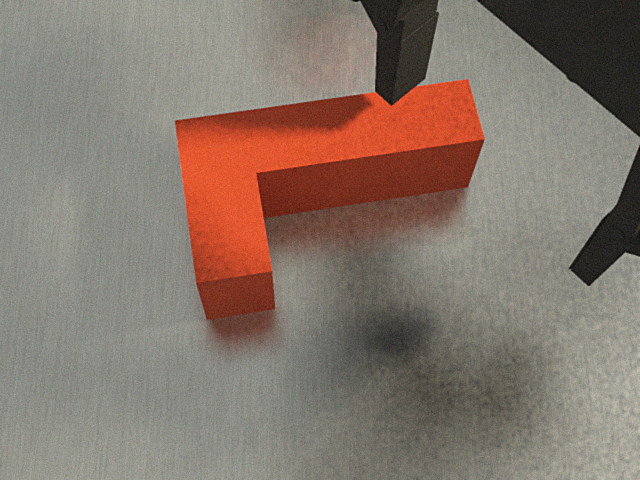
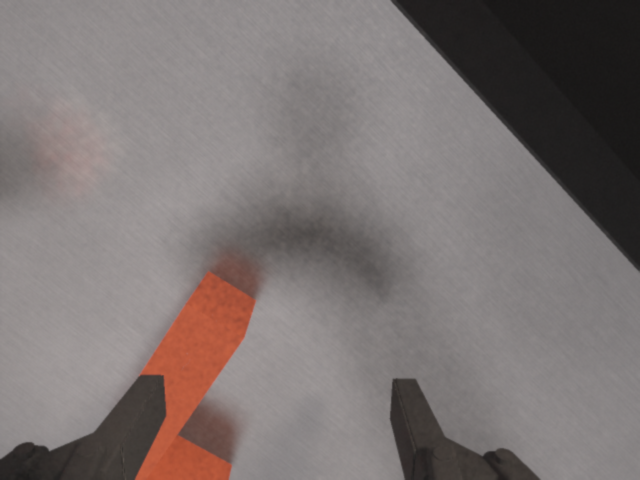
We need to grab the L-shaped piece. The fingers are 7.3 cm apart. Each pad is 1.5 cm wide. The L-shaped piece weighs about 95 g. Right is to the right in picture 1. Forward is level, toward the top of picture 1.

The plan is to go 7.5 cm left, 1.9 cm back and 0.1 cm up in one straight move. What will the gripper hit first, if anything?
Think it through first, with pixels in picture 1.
Path of the gripper's tip: [493, 169] to [243, 224]
Height above the table: 4.9 cm to 5.0 cm
Nothing is in the way.
Answer: Nothing
